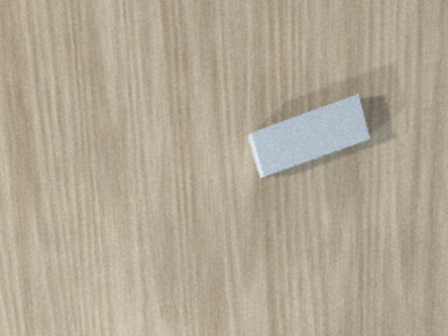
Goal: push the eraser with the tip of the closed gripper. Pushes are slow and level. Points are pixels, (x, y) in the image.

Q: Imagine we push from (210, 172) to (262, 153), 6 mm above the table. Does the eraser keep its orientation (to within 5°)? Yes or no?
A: Yes
